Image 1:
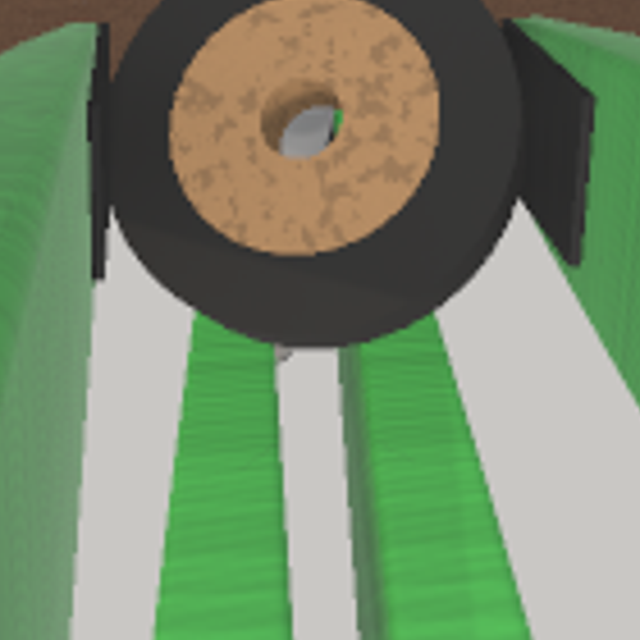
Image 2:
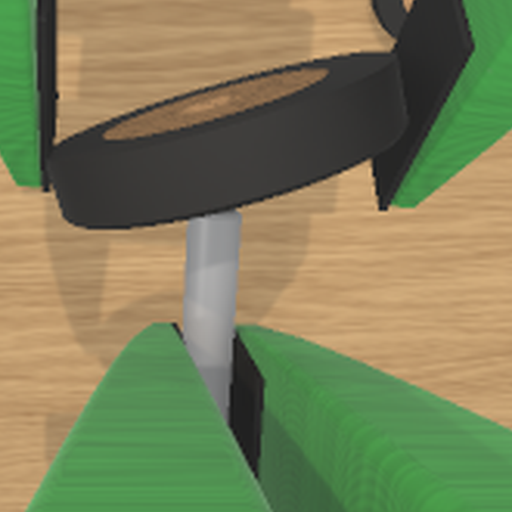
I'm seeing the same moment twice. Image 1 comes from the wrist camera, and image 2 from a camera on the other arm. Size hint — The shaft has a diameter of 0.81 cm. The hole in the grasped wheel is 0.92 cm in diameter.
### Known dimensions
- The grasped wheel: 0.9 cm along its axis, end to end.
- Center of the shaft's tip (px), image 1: [308, 82]
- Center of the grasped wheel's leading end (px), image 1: [319, 144]
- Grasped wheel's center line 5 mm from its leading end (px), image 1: [309, 130]
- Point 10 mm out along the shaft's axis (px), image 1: [314, 49]
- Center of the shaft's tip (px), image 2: [214, 209]
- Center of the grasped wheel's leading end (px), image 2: [229, 169]
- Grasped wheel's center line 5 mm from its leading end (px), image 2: [220, 133]
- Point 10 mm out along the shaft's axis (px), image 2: [218, 142]
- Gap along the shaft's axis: 8 mm
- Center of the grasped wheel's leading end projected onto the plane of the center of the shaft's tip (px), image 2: [225, 226]
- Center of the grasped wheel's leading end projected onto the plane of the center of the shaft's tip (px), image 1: [314, 166]
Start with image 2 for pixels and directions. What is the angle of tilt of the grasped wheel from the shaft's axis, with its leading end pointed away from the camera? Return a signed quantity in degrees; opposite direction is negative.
+3
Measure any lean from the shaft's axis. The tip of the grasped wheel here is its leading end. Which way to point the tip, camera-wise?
Toward the camera.
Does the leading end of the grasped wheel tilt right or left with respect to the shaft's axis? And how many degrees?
Right, 17 deg
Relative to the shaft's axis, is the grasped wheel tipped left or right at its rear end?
Left
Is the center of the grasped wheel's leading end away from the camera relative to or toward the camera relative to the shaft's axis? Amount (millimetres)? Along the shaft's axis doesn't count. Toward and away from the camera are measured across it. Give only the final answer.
Toward, 11 mm
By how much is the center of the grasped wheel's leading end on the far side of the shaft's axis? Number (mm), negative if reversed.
-11
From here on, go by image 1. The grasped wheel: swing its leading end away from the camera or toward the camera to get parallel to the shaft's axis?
Toward
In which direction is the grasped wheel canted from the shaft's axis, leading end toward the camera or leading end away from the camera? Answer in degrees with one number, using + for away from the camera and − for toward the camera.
+5
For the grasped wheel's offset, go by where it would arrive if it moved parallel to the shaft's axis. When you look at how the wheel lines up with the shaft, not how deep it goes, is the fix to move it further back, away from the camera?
Yes
